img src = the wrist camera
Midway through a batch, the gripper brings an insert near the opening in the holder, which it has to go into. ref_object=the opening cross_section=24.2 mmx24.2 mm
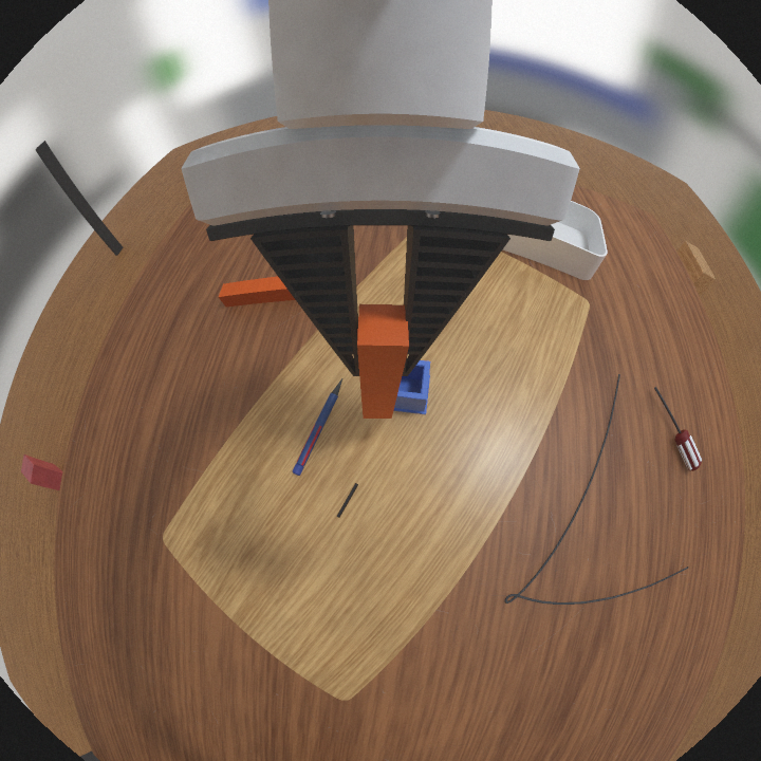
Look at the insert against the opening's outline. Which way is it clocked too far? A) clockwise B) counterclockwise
B

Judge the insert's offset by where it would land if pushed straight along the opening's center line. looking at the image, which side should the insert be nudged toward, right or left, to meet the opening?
right

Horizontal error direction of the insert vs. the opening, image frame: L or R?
L

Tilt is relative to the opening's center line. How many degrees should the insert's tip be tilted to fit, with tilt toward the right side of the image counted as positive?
6°

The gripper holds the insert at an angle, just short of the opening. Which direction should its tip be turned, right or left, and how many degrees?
Right, 6 degrees

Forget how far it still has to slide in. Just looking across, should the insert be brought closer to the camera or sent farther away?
farther away

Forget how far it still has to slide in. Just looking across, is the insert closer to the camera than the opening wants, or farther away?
closer

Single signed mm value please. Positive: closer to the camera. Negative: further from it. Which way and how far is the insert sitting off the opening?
25
